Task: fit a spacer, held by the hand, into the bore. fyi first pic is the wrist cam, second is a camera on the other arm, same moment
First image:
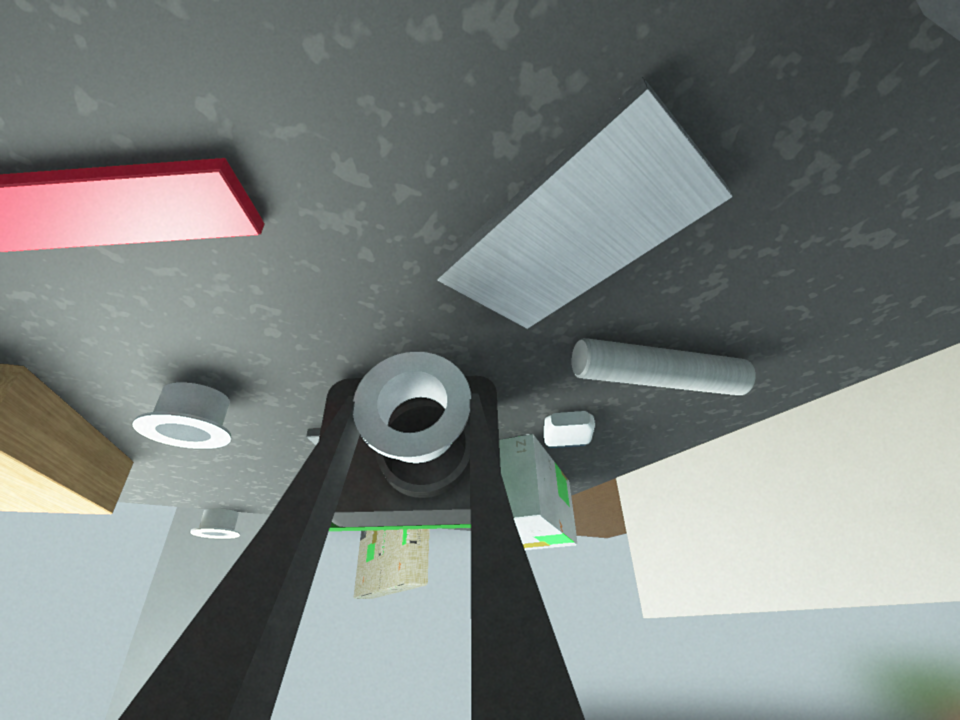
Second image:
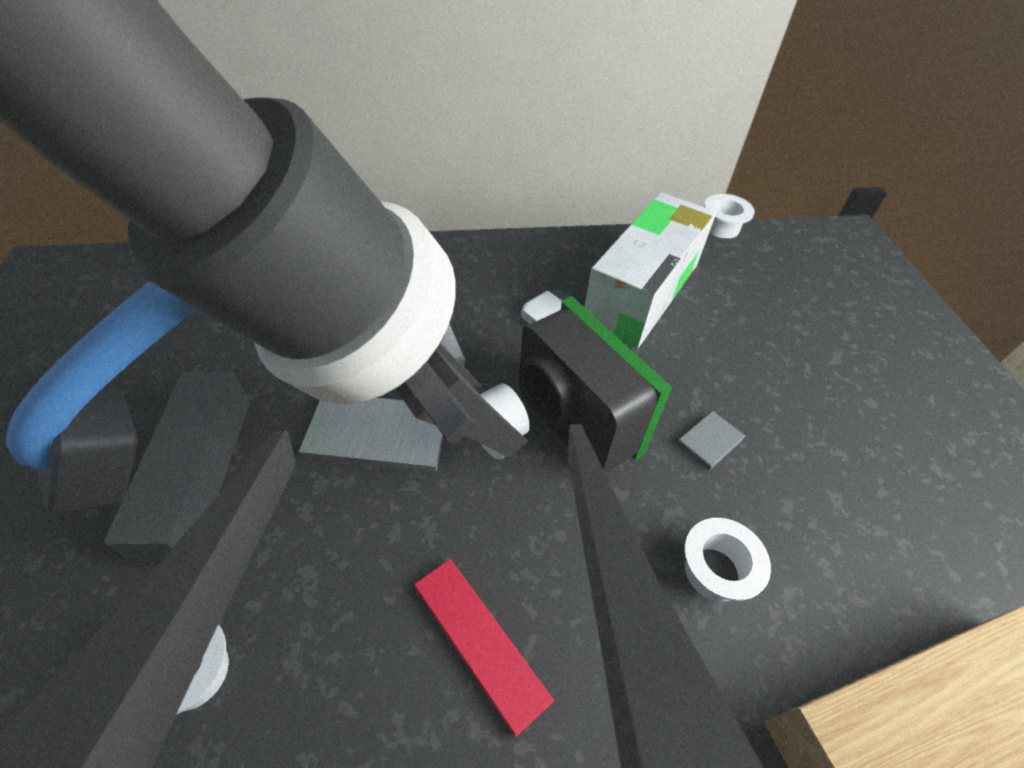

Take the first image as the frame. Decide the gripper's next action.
It's lined up and straight, so push it straight in.
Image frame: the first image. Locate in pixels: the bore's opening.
(424, 443)
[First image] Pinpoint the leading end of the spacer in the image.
(418, 424)
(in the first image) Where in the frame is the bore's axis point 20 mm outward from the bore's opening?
(419, 425)
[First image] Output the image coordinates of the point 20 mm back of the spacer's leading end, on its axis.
(412, 402)
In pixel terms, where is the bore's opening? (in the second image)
(541, 393)
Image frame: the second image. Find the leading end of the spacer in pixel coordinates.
(512, 408)
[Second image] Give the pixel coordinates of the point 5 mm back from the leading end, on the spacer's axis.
(505, 412)
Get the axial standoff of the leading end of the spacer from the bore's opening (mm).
21 mm
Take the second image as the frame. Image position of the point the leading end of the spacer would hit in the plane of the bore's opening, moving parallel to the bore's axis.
(541, 393)
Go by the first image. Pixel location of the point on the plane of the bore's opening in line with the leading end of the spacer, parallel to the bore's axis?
(424, 443)
